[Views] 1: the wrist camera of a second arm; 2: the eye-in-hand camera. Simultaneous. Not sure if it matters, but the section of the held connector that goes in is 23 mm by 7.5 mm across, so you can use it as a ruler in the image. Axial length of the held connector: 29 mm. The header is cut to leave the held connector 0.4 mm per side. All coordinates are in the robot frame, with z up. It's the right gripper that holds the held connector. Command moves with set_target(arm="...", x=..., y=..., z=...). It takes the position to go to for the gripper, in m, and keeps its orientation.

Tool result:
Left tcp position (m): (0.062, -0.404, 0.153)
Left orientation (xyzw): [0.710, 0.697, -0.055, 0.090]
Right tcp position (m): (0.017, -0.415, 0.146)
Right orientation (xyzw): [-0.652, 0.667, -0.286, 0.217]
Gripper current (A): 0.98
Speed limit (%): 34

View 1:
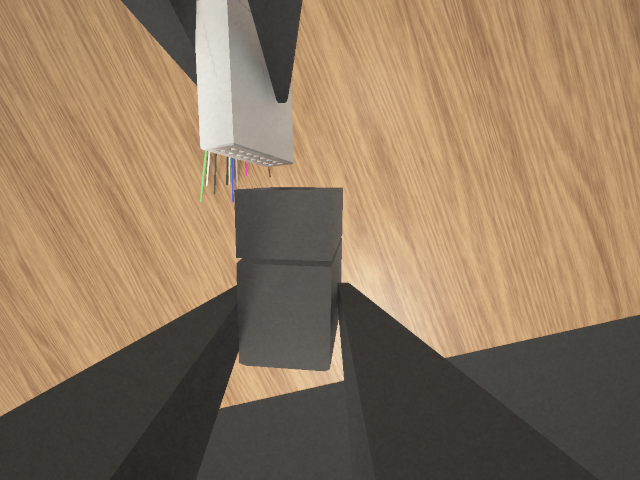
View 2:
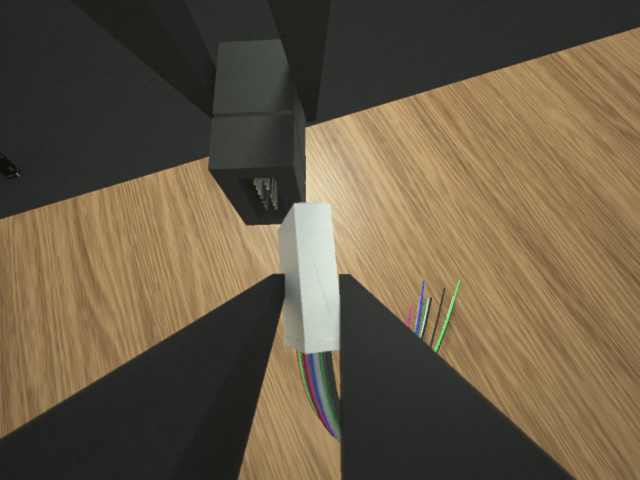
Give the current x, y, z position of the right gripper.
(0.017, -0.415, 0.146)
